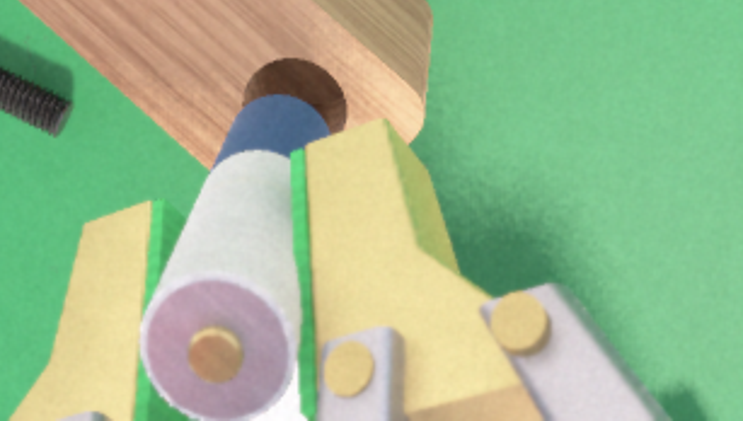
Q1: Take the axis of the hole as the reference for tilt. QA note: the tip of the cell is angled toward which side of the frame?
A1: Left
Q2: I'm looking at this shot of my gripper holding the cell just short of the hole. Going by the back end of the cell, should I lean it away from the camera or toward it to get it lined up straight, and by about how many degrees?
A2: Away from the camera, 5°
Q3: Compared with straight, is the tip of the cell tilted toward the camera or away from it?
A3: The tip is tilted 5° away from the camera.
